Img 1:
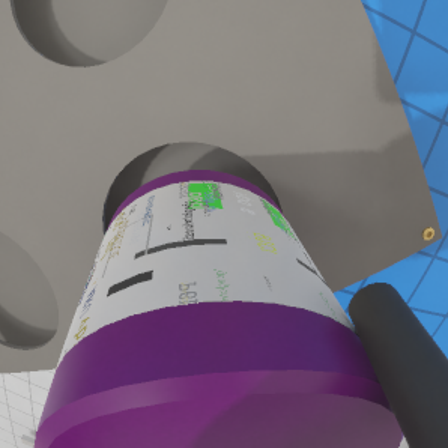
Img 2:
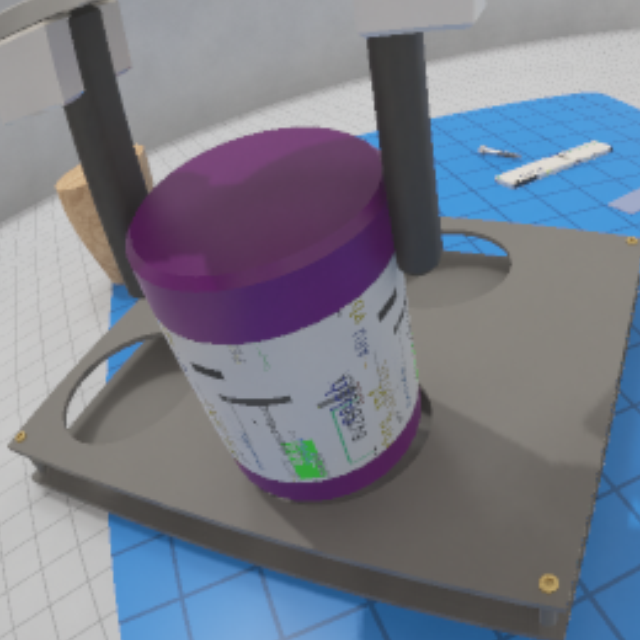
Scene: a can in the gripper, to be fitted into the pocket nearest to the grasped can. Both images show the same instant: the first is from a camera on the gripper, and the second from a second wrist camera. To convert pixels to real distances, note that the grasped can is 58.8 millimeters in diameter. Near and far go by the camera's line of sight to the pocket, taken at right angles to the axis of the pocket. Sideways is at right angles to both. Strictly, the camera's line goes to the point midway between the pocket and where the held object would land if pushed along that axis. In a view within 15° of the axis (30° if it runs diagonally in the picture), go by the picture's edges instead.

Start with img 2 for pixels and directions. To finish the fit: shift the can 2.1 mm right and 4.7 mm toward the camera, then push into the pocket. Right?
Not yet. That move goes the wrong way. Swing the can's back end 9° away from the camera, pivoting on its leading end. Move the can 2.1 mm right and 4.7 mm away from the camera. Then push it straight in.
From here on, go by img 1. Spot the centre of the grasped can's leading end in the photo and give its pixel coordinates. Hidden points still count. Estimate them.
[199, 254]
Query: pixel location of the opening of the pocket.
[191, 232]
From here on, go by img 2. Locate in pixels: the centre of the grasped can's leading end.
[324, 416]
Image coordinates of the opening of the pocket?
[333, 424]
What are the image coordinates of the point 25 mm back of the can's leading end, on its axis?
[304, 360]
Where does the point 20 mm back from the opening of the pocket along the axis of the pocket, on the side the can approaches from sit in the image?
[318, 376]
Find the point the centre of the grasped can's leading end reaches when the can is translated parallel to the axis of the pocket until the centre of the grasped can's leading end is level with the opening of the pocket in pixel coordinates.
[330, 436]
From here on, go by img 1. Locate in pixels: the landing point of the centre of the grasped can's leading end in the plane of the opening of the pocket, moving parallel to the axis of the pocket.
[201, 243]
